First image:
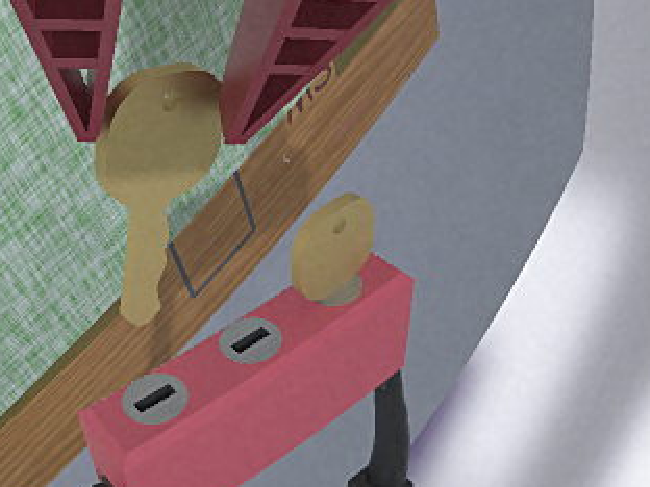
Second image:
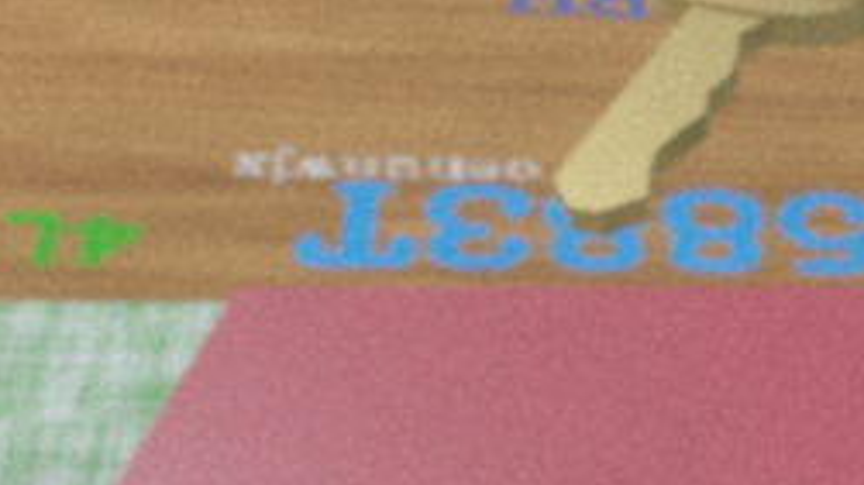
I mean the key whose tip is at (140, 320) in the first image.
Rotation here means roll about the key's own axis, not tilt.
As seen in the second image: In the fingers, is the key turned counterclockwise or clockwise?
Clockwise
